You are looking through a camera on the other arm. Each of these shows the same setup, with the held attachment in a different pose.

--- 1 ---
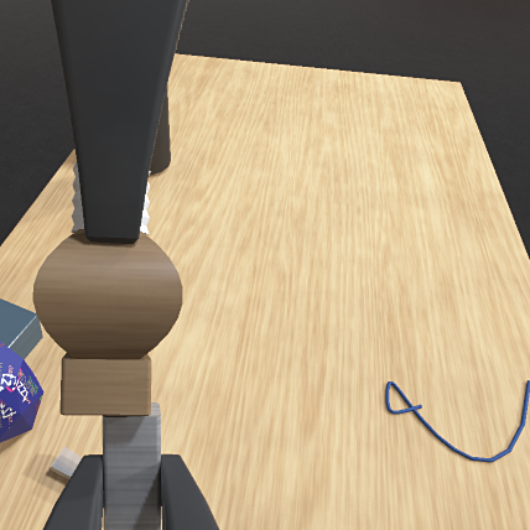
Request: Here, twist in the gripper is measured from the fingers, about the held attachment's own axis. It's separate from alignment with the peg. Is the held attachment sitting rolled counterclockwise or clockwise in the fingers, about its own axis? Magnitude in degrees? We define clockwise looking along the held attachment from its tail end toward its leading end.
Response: counterclockwise, 3 degrees
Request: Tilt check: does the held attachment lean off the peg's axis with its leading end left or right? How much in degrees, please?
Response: left, 2 degrees
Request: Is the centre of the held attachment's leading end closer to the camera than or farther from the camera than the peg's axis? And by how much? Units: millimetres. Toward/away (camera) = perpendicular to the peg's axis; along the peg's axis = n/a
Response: closer, 2.4 mm
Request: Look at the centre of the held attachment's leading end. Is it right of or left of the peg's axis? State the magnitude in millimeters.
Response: left, 4.7 mm
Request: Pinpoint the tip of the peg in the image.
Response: (131, 409)
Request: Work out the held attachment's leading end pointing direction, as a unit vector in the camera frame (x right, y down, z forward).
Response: [-0.02, 1.00, -0.07]

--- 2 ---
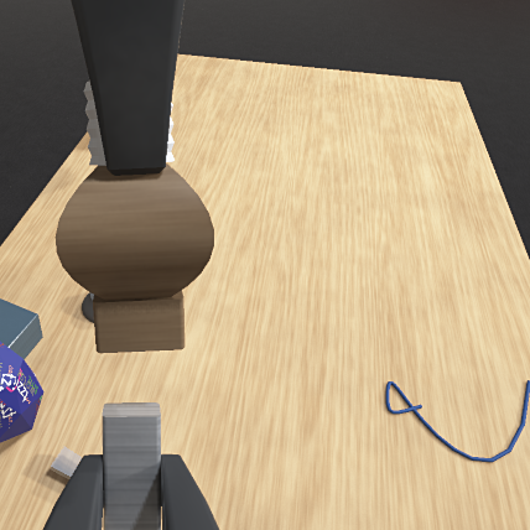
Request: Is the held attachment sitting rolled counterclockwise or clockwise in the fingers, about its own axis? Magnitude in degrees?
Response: 0 degrees
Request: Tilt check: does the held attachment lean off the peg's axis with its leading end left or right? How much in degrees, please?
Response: right, 2 degrees
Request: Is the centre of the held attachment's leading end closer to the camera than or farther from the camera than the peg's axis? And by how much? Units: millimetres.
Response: 0.0 mm
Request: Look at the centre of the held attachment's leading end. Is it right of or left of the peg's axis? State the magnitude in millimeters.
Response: right, 1.7 mm
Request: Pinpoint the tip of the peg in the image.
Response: (131, 409)
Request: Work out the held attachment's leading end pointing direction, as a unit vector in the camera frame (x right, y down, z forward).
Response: [0.05, 0.97, 0.25]

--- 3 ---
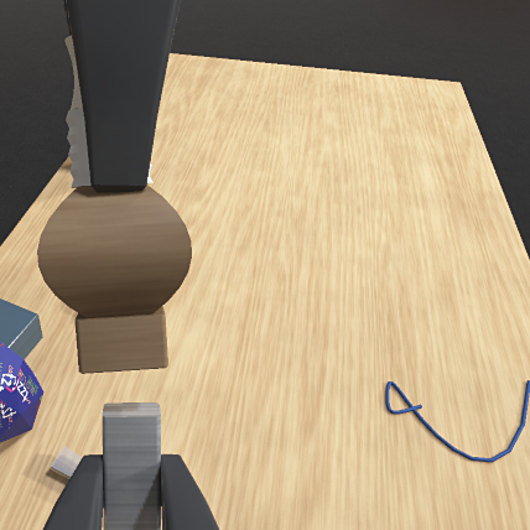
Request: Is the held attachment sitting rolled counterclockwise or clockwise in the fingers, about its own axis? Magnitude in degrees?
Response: clockwise, 4 degrees
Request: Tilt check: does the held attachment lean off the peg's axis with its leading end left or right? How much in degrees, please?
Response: right, 3 degrees
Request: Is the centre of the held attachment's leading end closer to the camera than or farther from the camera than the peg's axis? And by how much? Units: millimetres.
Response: closer, 1.1 mm
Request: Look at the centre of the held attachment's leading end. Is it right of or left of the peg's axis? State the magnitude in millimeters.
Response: left, 1.3 mm
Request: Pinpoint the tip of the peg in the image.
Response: (131, 409)
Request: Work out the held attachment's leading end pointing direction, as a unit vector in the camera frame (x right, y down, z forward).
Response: [0.07, 0.99, 0.09]

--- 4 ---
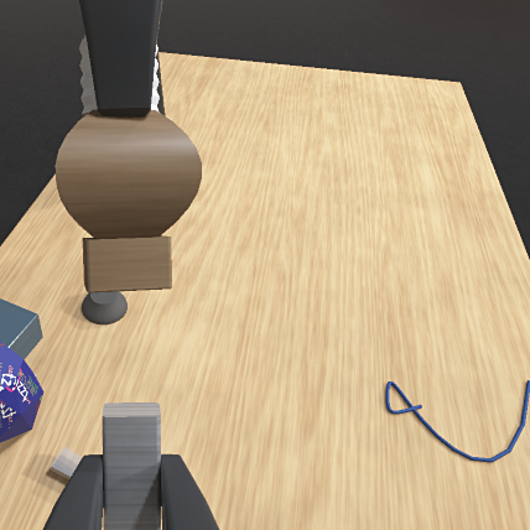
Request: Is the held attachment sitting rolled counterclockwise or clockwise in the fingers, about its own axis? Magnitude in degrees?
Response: counterclockwise, 8 degrees
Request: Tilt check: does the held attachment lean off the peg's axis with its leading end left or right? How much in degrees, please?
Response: right, 1 degree
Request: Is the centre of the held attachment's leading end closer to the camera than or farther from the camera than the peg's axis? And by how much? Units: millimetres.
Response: farther, 3.3 mm
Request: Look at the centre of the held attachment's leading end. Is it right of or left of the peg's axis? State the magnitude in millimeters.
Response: left, 0.7 mm
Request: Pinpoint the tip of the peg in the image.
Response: (131, 409)
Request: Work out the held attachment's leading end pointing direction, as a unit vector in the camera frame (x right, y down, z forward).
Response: [0.03, 1.00, 0.08]

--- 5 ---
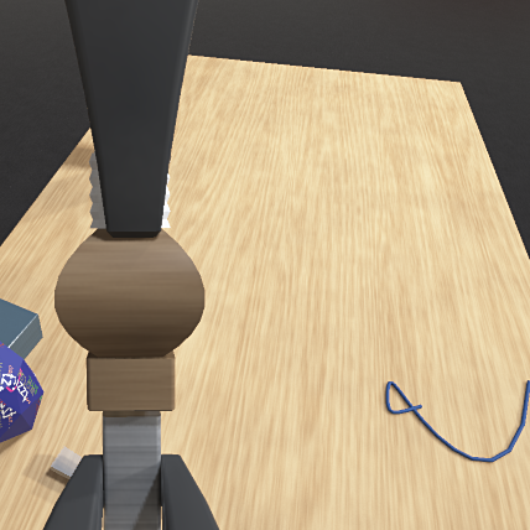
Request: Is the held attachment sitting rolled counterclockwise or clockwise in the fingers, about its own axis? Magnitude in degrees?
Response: 0 degrees
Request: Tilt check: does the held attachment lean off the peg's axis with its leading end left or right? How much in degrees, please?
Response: 0 degrees
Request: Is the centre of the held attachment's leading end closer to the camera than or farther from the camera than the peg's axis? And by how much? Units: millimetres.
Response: 0.0 mm
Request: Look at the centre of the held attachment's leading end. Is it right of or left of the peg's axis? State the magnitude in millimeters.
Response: 0.0 mm
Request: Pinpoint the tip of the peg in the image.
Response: (131, 409)
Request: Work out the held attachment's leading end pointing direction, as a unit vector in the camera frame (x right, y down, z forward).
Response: [0.01, 1.00, 0.09]

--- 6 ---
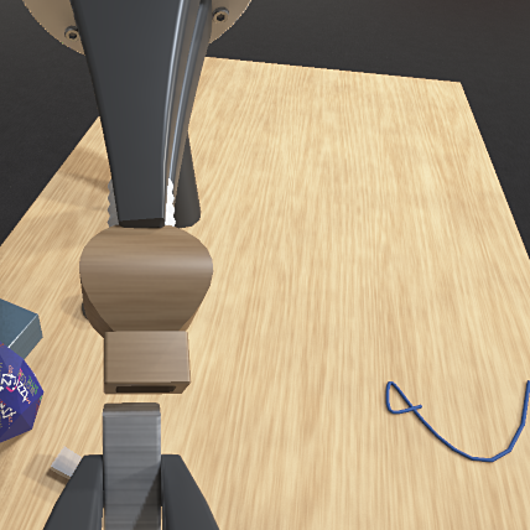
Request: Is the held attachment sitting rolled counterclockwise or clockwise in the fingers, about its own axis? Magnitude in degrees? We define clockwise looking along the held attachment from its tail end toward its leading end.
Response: counterclockwise, 11 degrees
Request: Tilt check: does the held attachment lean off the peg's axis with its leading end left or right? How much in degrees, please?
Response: right, 1 degree
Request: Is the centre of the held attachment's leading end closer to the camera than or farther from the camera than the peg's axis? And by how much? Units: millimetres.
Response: closer, 0.1 mm
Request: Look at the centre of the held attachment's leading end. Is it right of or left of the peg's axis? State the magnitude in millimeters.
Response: right, 2.6 mm
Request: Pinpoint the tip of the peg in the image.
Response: (131, 409)
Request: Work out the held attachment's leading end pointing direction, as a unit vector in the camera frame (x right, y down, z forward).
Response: [0.02, 0.92, -0.40]

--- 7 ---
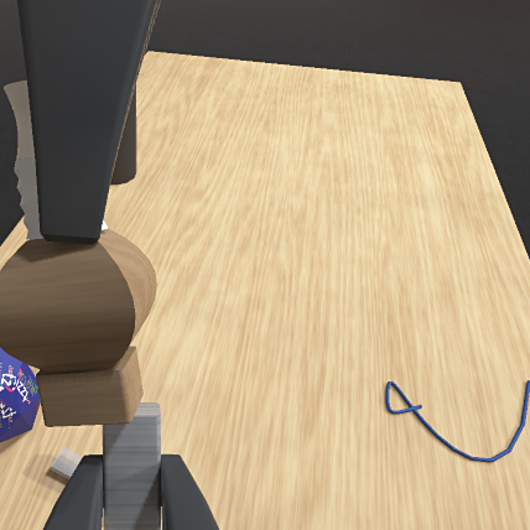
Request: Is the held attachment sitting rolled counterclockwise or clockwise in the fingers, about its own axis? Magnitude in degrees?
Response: clockwise, 16 degrees
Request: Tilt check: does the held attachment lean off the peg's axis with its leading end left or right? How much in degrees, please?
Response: right, 8 degrees
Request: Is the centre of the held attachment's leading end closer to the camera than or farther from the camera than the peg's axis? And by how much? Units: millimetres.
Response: closer, 3.7 mm
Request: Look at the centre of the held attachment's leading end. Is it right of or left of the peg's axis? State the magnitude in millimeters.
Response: left, 6.4 mm
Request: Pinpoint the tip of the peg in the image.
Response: (131, 409)
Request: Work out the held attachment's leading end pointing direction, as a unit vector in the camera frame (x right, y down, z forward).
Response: [0.15, 0.98, 0.14]

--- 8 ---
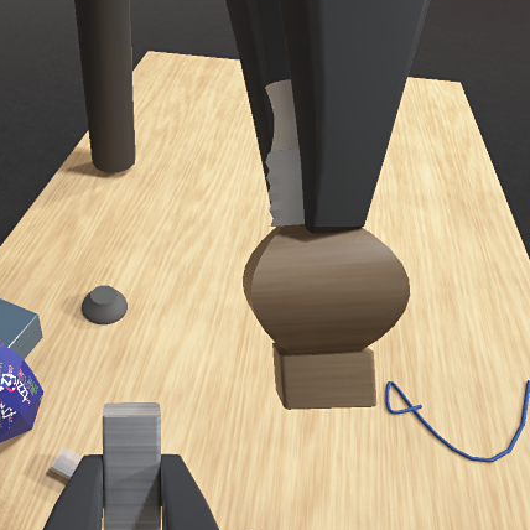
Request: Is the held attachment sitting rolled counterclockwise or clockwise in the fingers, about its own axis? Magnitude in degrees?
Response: clockwise, 15 degrees
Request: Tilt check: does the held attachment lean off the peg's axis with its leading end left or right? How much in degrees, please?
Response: right, 5 degrees
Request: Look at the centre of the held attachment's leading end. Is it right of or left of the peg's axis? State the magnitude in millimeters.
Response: right, 34.5 mm
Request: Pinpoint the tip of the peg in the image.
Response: (131, 409)
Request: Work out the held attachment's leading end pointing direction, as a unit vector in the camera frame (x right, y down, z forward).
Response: [0.08, 1.00, 0.04]
